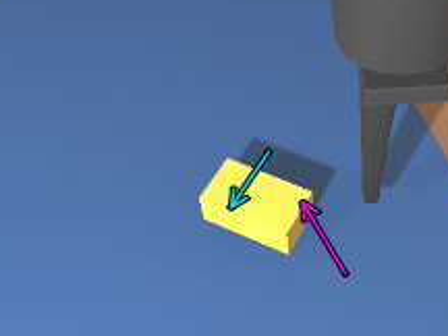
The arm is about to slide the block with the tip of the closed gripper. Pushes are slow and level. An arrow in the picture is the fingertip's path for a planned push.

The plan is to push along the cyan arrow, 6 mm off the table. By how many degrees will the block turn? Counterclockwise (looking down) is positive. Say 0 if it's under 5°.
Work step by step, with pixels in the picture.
The push goes from (269, 151) to (231, 207).
In the picture, it goes mostly down.
The center of mass is at (257, 205).
The push's line passes left of the center of mass.
Pushing down, left of the center of mass, turns it counterclockwise.
Answer: 47
